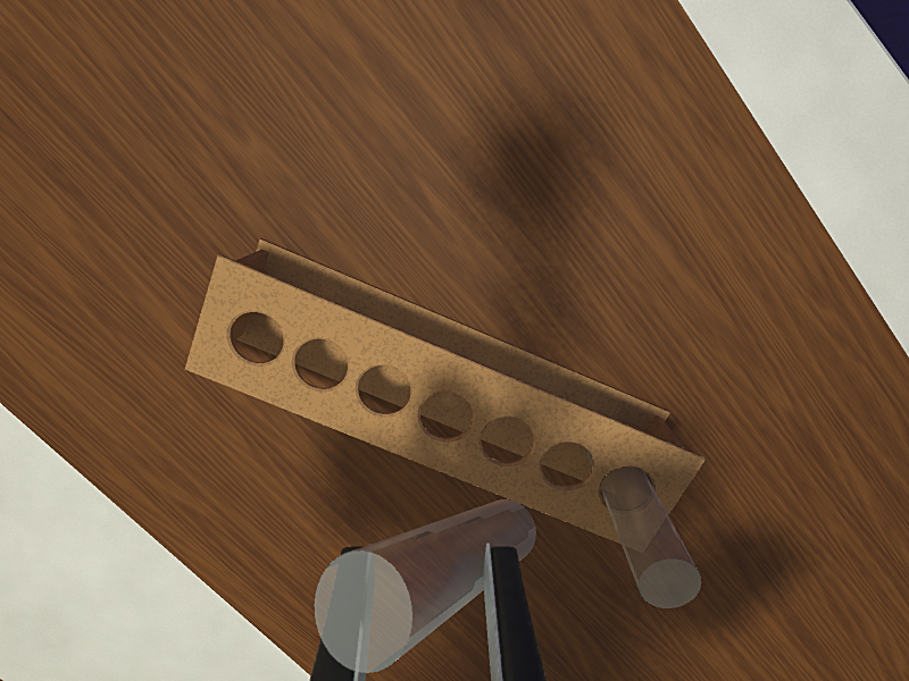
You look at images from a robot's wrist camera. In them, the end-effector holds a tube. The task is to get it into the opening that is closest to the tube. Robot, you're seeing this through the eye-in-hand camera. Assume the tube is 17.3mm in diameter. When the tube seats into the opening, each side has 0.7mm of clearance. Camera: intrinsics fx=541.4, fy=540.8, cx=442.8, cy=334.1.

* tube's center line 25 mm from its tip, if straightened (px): (513,595)

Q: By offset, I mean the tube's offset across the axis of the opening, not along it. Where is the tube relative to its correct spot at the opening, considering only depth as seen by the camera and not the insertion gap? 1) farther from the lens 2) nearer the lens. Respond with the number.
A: 1

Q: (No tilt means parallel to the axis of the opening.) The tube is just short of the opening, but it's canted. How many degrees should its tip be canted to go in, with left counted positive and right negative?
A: +16°

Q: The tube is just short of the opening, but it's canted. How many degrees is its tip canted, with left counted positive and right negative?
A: -16°
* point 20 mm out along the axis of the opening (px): (511,472)
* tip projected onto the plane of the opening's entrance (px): (501,459)
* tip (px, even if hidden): (507,529)
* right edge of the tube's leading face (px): (533,529)
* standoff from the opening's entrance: 39 mm
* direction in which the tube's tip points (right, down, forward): [0.38, 0.18, 0.91]
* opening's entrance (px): (507,441)
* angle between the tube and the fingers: 50°

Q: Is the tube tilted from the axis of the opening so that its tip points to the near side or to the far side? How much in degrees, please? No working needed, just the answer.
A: 30° to the far side
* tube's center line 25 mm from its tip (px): (480,544)
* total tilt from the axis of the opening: 34°
